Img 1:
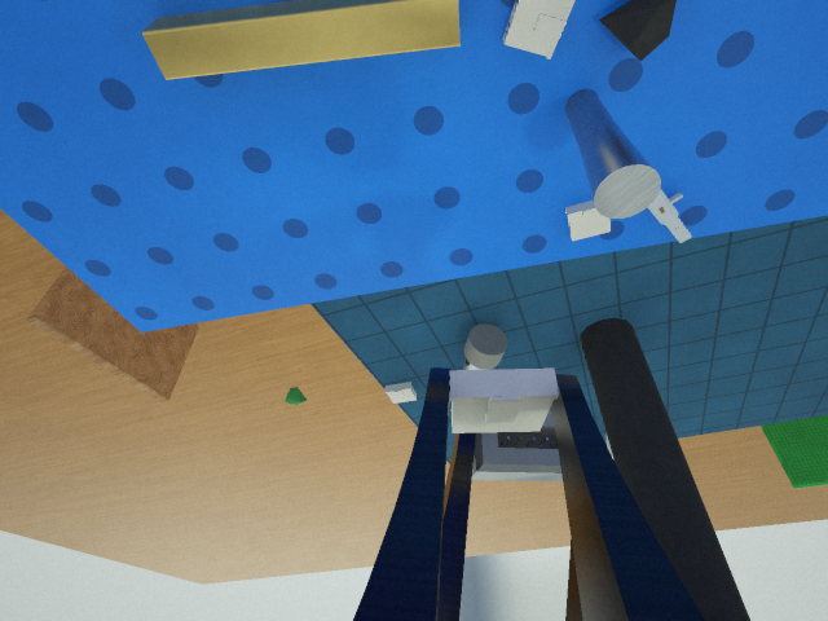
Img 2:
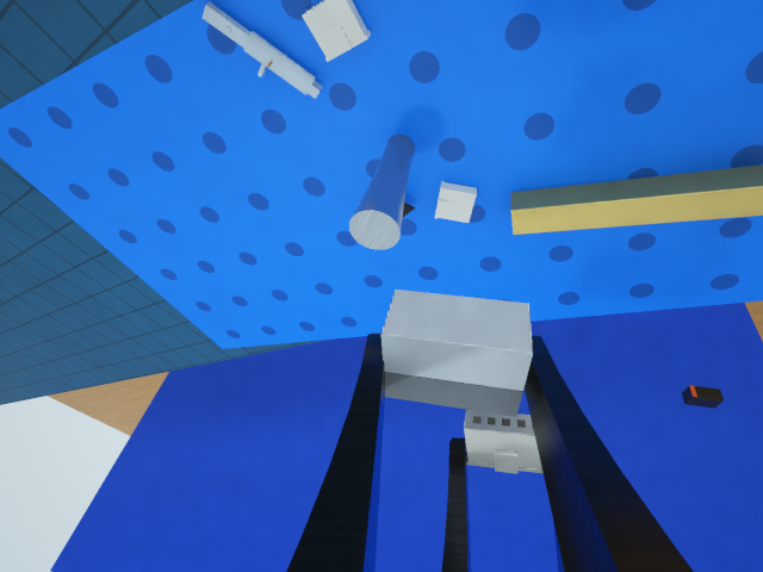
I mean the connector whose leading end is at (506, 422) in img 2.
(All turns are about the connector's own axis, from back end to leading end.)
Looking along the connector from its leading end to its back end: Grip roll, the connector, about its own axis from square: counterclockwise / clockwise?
Clockwise
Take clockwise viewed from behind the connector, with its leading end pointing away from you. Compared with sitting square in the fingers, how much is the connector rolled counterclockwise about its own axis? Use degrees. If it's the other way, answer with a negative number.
4.8
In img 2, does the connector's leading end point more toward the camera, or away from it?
Toward
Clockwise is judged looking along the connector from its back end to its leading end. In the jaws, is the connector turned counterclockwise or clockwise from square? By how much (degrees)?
4.8° counterclockwise
